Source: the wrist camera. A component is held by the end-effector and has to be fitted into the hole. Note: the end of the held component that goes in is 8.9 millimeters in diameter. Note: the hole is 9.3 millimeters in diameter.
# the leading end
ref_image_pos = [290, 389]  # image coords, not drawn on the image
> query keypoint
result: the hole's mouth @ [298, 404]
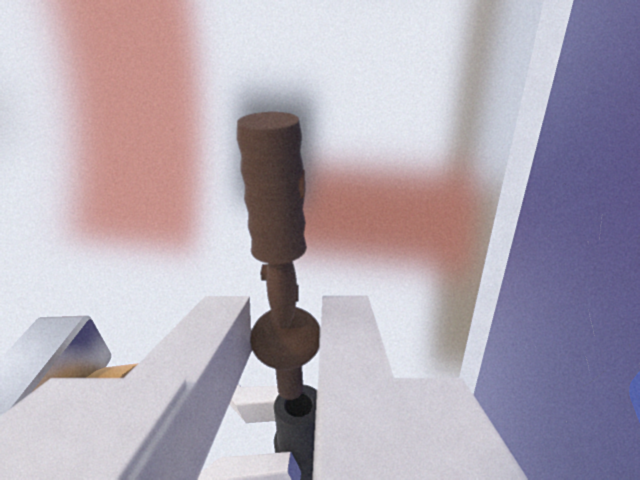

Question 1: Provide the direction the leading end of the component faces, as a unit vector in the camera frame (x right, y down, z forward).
[0.02, 0.85, 0.53]
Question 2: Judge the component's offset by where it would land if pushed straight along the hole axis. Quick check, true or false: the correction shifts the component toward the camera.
True
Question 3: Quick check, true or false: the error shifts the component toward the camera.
False
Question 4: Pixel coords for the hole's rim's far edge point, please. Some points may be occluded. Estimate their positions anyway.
[297, 392]
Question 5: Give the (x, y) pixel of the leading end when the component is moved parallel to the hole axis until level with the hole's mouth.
[291, 399]
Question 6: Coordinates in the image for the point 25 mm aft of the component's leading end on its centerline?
[286, 335]
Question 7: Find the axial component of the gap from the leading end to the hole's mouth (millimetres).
6
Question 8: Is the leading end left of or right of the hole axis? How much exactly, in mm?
2 mm left
